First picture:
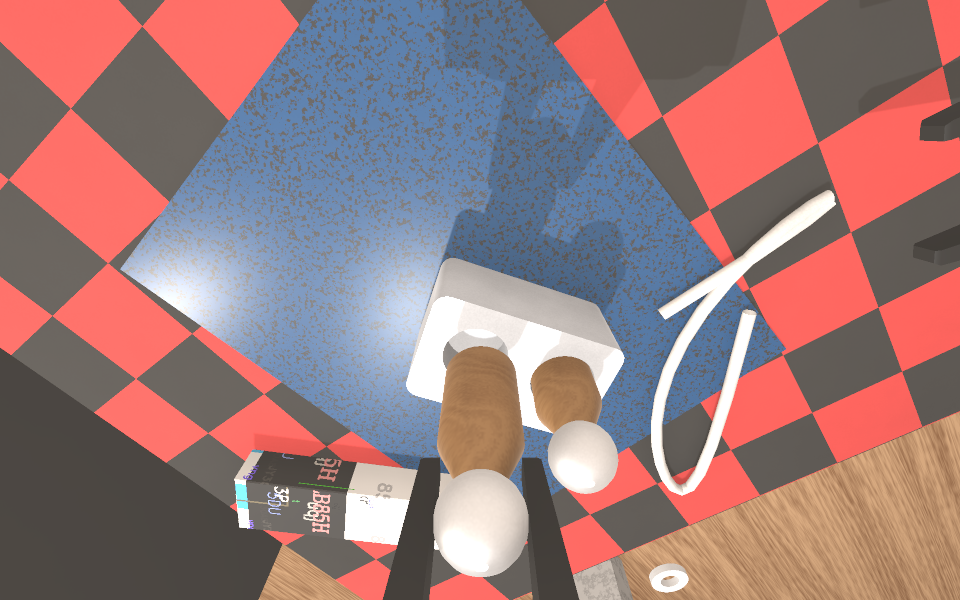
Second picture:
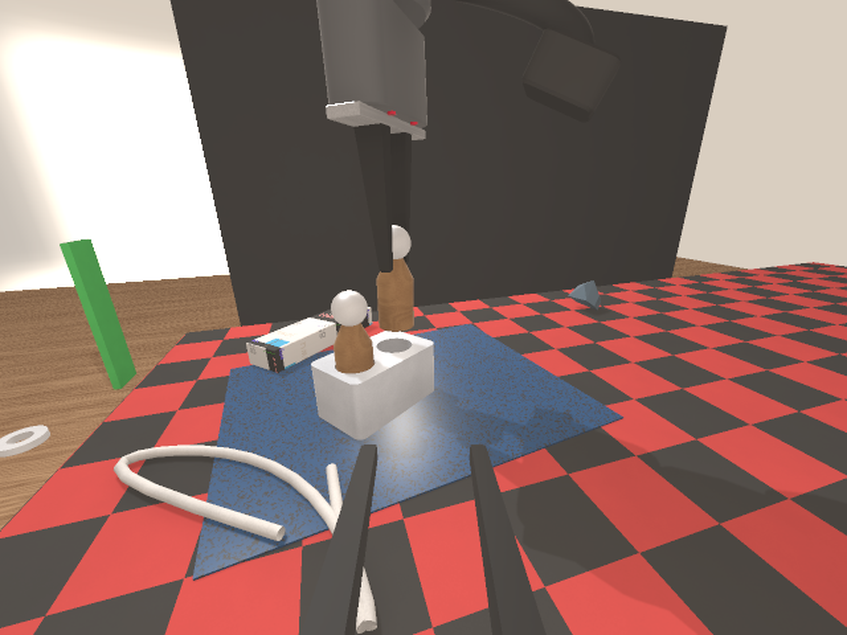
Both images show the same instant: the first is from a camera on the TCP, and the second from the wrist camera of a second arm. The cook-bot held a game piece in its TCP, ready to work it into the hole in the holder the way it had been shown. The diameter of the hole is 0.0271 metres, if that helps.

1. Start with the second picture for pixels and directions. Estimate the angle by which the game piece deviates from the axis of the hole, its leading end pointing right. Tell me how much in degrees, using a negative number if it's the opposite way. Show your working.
Leading end at (396, 325)
50 mm back along its center line: (394, 257)
If it were straight, that would be at (392, 257)
The difference has a component of 1.4 px right
At about 1.45 px/mm, that's 1.4 / 1.45 = 1.0 mm
Its back end leans asin(1.0 / 50) = 1° that way, so its leading end points left
Final answer: -1

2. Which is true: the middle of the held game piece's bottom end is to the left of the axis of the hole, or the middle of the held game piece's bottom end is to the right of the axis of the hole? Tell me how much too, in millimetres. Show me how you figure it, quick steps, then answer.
Leading end at (396, 325), hole at (394, 345)
Gap along the axis ≈ 17.5 mm
Pushed straight in, it lands at (397, 347)
Its miss has a component of 3.3 px right
Scale that way ≈ 1.32 px/mm
Offset = 3.3 / 1.32 = 2.5 mm
Final answer: 2.5 mm right

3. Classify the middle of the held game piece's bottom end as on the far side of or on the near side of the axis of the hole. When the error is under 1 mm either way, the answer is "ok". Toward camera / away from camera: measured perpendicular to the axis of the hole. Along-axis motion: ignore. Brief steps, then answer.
The second picture: leading end at (396, 325), hole at (394, 345)
The first picture: leading end at (480, 375), hole at (475, 357)
Let g be the gap along the axis, d the offset away from the second picture's camera, and s the offset to the right in the second picture
s ≈ 2.5 mm
In the second picture it looks 14.5 mm out along the axis: 0.91 g + 0.41 d = 14.5
In the first picture it looks 2.1 mm across the axis (right is positive): -0.89 d - 0.45 s = 2.1
Solving: g = 17.6 mm, d = -3.6 mm
Final answer: near side
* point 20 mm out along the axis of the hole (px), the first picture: (475, 388)
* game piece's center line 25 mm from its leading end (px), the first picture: (480, 421)
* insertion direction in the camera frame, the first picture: [0.00, -0.44, 0.90]
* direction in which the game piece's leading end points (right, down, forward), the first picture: [0.00, -0.42, 0.91]
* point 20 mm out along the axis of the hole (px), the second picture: (392, 320)
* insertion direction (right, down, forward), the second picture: [0.02, 0.94, 0.34]
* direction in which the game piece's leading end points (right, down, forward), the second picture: [0.00, 0.94, 0.35]
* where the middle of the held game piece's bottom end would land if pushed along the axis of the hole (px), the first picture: (480, 349)

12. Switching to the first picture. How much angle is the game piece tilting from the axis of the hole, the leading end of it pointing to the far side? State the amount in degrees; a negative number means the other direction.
1

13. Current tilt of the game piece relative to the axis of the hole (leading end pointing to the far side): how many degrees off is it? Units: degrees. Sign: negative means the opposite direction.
1

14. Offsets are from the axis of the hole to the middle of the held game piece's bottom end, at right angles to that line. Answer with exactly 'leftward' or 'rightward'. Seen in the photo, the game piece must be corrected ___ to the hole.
leftward
